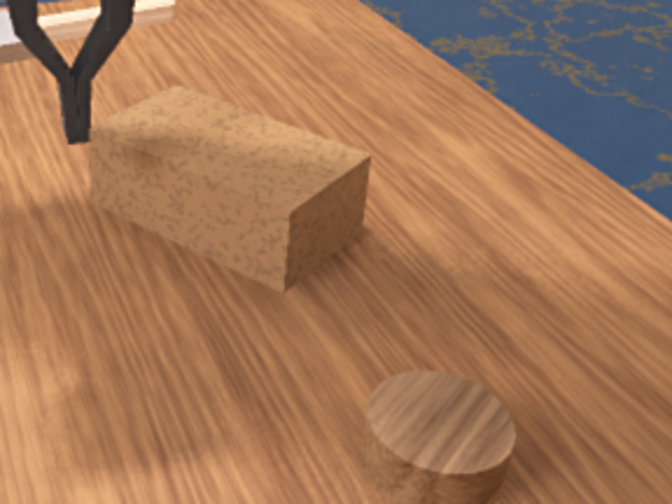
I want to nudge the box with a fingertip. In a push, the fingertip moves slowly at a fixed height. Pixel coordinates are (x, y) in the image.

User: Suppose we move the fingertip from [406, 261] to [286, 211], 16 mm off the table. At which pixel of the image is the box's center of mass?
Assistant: [224, 179]

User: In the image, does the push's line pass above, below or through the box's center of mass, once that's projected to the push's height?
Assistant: Through it

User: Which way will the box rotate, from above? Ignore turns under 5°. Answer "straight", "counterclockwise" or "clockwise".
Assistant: straight
